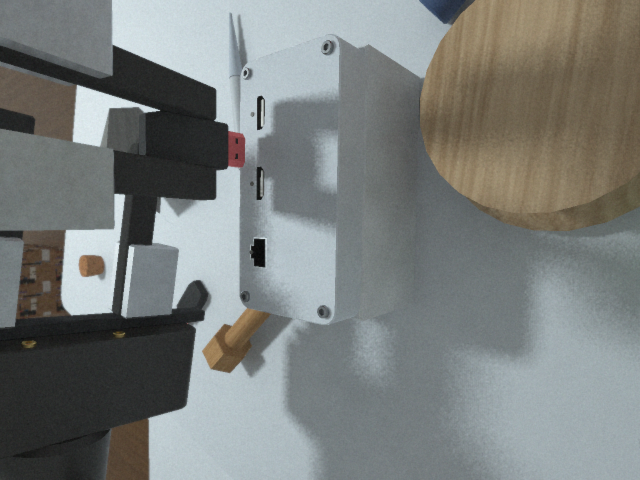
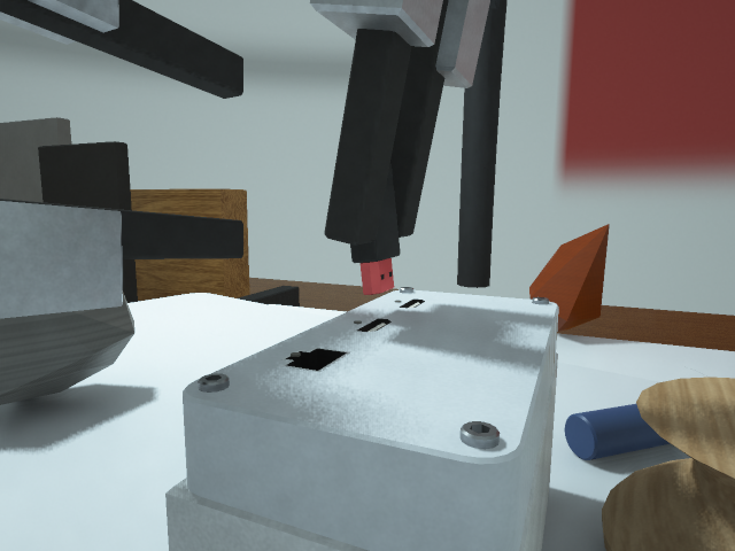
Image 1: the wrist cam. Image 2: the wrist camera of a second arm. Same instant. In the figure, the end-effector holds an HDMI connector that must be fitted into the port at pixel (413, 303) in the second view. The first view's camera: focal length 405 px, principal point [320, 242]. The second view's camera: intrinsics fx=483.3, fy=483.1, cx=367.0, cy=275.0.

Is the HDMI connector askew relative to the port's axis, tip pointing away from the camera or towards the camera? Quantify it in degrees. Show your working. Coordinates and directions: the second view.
If it were straight, the HDMI connector would be seen about 80° from end-on
It's seen about 83° from end-on
Its rear end leans 83 - 80 = 3° away from the camera, so its tip points towards the camera
So: 3° towards
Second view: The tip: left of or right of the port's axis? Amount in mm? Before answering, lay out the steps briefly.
Tip at [380, 291], port at [413, 303]
Gap along the axis ≈ 6.3 mm
Pushed straight in, it lands at [380, 312]
Its miss has a component of 32.6 px left
Scale that way ≈ 3.37 px/mm
Offset = 32.6 / 3.37 = 9.7 mm
So: 9.7 mm left
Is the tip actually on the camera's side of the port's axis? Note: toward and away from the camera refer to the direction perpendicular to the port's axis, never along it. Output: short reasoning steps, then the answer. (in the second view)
The second view: tip at [380, 291], port at [413, 303]
The first view: tip at [242, 150], port at [260, 112]
Let g be the gap along the axis, d the offset away from the second view's camera, and s the offset to the right in the second view
s ≈ -9.7 mm
In the second view it looks 3.3 mm out along the axis: 0.98 g + 0.2 d + 0.01 s = 3.3
In the first view it looks 17.0 mm across the axis (down is positive): -0.77 d - 0.63 s = 17.0
Solving: g = 6.4 mm, d = -14.1 mm
So: yes
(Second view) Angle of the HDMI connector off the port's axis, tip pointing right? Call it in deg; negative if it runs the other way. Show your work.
Tip at [380, 291]
10 mm back along its center line: [377, 255]
If it were straight, that would be at [381, 255]
The difference has a component of 4.1 px left
At about 3.57 px/mm, that's 4.1 / 3.57 = 1.1 mm
Its rear end leans asin(1.1 / 10) = 6° that way, so its tip points right
So: 6
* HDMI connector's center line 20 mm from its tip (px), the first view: [198, 143]
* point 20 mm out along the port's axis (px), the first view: [222, 101]
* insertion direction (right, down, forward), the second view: [-0.01, 0.99, 0.15]
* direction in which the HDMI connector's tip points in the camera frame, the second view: [0.11, 0.99, 0.09]
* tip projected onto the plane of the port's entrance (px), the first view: [253, 152]
